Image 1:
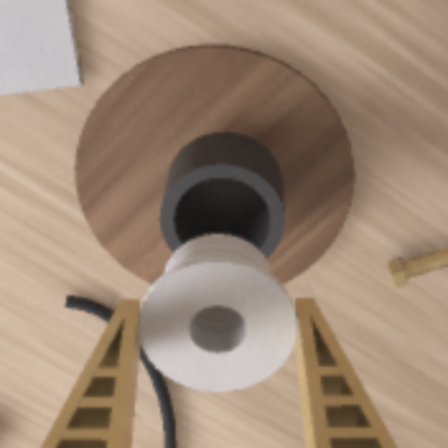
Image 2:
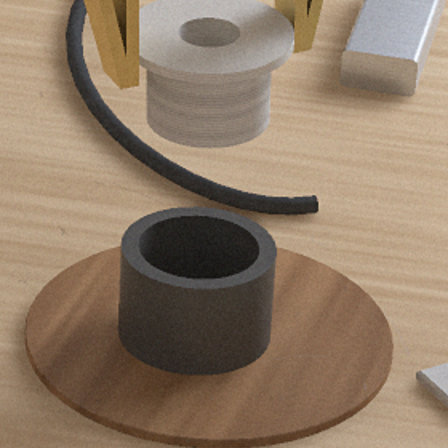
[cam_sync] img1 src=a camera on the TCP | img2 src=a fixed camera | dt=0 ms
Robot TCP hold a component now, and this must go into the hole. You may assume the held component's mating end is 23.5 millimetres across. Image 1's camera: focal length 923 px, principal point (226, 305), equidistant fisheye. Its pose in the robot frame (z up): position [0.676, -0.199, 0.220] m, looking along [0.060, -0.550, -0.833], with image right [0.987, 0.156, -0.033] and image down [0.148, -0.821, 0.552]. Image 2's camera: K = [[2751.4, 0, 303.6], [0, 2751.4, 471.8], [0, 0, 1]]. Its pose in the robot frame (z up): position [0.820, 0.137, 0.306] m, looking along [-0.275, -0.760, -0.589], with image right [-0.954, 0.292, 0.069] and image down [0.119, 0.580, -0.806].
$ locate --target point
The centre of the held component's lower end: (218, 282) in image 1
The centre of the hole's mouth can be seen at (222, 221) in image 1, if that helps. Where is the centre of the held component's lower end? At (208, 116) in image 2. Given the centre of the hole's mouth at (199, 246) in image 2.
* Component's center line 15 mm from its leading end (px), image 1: (217, 321)
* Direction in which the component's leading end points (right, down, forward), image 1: [-0.01, -0.55, 0.83]
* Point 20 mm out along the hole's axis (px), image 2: (203, 158)
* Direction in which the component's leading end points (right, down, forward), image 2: [-0.03, 0.80, 0.60]
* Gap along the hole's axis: 2.96 cm
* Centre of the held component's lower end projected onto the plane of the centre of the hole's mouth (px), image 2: (200, 250)
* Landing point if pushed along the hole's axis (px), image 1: (222, 217)

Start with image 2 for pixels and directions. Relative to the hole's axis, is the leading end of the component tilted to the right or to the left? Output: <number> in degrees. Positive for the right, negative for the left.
2

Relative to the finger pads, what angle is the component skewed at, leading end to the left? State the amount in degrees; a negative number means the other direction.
0

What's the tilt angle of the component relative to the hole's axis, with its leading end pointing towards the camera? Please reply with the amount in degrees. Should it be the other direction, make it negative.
-1

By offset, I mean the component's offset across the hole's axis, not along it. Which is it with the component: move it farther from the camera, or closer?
Move it farther from the camera, 1.1 mm.
